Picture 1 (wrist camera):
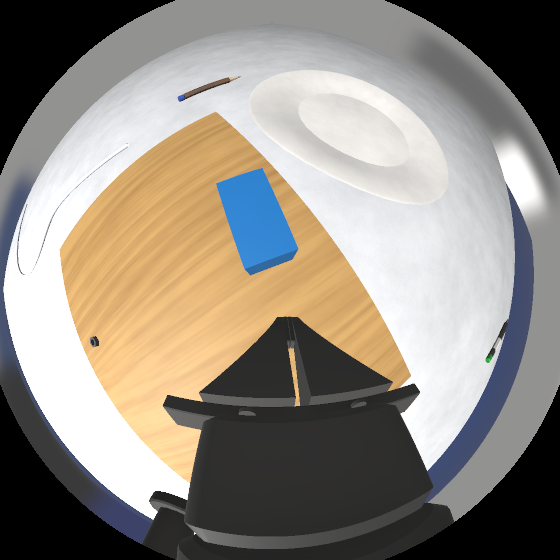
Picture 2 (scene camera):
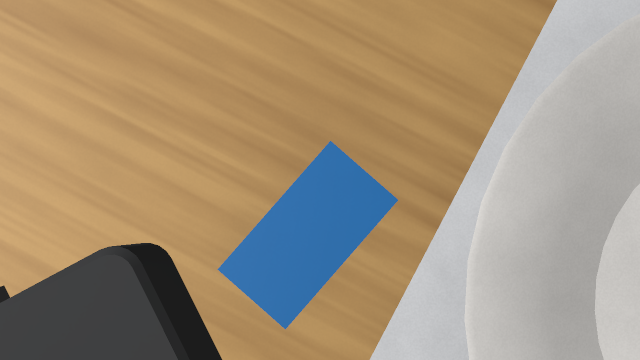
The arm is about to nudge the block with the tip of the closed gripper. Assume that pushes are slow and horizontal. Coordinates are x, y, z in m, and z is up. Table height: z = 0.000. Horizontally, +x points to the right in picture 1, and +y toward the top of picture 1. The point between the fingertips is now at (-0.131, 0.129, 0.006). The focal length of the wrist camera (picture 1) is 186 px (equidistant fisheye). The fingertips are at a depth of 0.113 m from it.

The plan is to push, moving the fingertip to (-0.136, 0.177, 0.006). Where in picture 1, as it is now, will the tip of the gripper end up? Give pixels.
(278, 243)

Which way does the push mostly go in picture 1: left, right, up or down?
up

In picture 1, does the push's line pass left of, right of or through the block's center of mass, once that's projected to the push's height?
Right of it

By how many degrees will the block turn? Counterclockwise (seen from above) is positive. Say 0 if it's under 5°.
8
